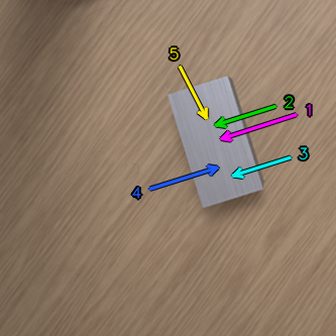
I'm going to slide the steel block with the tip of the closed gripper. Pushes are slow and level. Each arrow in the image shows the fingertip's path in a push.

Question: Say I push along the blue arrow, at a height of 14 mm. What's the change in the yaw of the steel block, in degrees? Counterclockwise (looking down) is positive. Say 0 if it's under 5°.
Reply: 26
